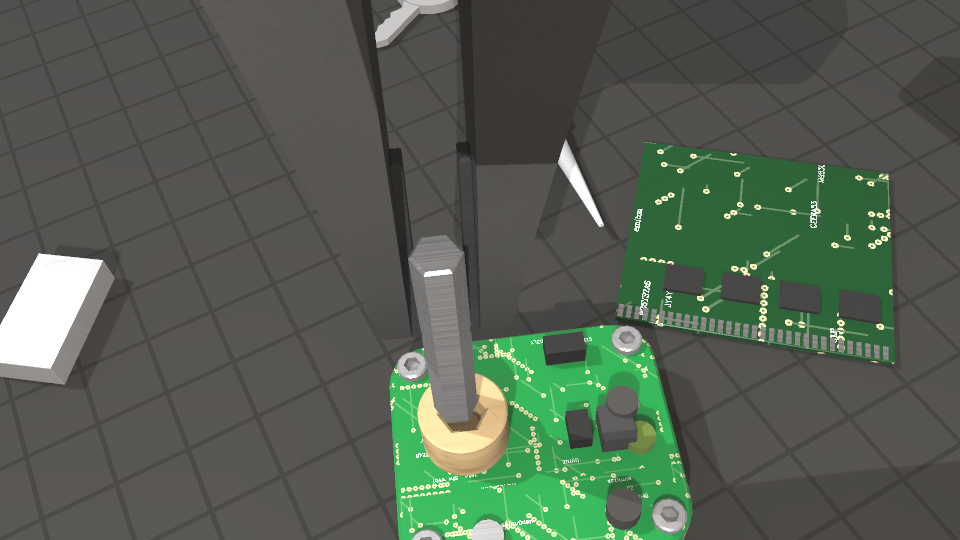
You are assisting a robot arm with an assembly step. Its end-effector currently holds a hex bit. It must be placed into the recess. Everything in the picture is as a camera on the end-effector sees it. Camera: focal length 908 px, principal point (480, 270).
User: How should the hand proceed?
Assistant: Move the hex bit 1.1 mm to the right and 0.5 mm nearer to the camera. Then guide it straight in.
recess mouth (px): (462, 410)
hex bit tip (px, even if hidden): (456, 406)
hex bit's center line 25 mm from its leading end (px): (447, 343)
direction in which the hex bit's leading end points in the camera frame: [0.04, 0.56, 0.83]
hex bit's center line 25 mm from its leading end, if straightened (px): (446, 341)
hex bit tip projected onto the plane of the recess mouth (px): (456, 408)
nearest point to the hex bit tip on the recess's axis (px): (462, 407)
